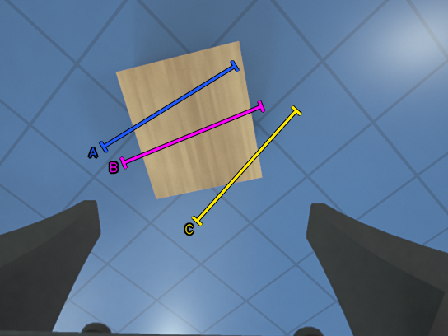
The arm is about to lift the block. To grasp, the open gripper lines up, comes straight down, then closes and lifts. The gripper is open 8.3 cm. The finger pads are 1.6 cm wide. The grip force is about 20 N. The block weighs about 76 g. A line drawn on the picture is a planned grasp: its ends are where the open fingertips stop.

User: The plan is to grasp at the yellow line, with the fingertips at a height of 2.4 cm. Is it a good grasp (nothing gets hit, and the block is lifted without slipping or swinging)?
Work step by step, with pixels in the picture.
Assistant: Open fingertips: [196, 220] and [296, 110]
Way in: clear.
The fingers overlap it by 0.9 cm from their tips.
They meet a corner or a slope.
That's too steep for friction to hold.
Answer: No
